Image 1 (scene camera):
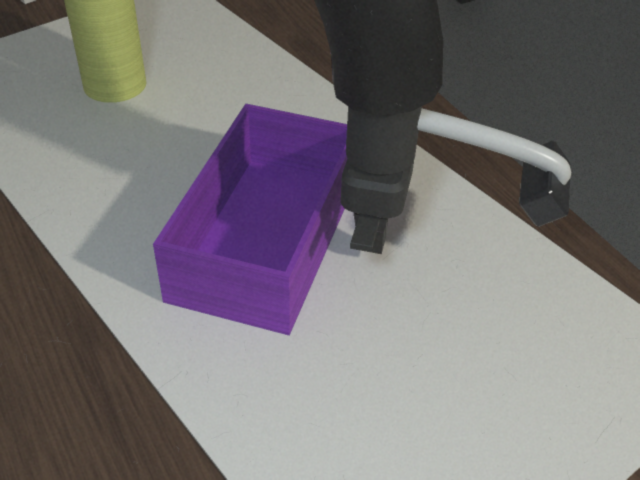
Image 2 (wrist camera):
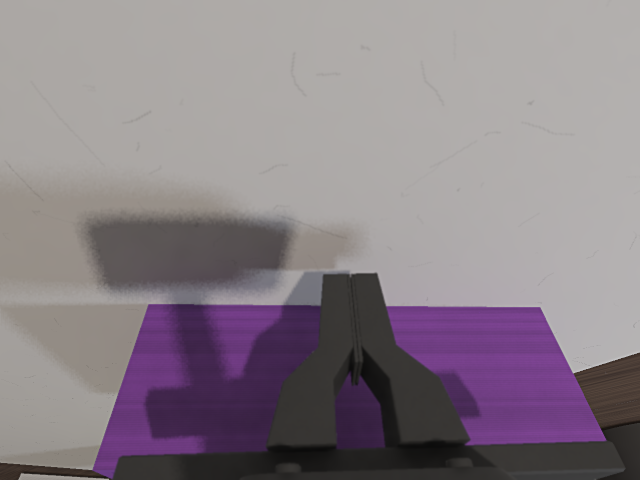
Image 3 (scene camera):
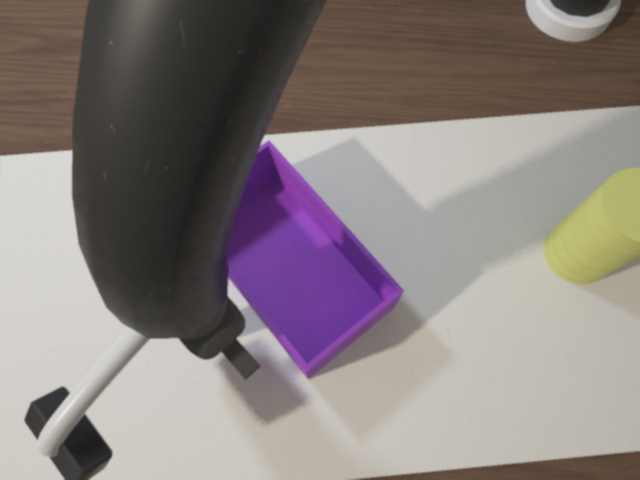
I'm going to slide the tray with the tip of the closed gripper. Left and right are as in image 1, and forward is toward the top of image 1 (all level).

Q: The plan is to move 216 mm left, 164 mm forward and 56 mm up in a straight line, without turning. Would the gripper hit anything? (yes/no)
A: yes
